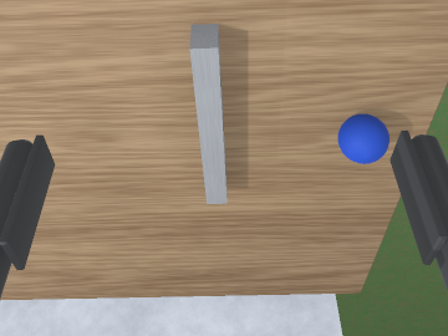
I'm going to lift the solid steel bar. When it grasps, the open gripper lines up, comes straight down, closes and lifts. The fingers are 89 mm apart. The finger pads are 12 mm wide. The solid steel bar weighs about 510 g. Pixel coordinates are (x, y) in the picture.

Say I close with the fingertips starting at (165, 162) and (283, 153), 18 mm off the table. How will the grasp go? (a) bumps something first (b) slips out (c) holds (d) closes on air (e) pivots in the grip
c
